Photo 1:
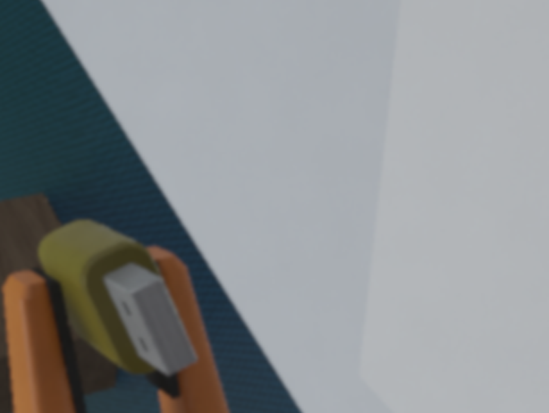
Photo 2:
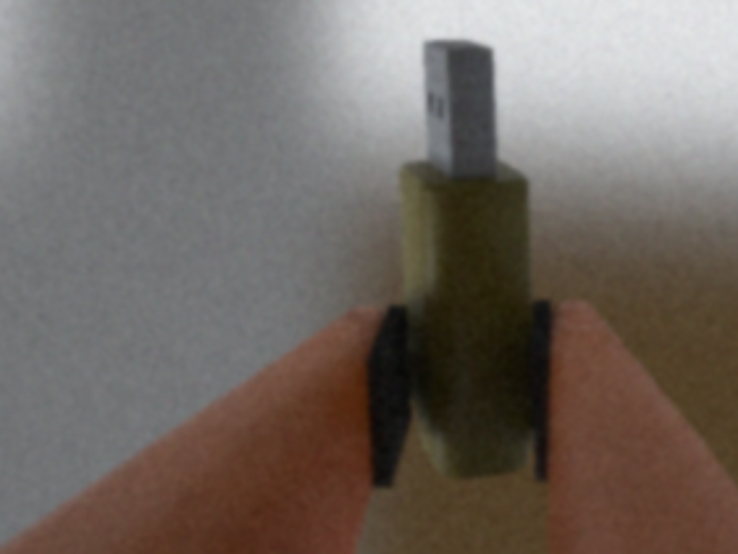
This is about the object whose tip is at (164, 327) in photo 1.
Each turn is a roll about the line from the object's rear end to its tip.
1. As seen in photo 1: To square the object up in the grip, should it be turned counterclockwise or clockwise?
Clockwise
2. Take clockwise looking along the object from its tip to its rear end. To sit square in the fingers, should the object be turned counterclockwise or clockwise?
Clockwise
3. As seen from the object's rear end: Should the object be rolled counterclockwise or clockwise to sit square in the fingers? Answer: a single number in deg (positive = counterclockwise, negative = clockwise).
15
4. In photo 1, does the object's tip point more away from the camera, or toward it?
Toward
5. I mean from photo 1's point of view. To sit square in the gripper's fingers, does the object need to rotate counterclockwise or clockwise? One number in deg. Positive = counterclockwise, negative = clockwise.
-15
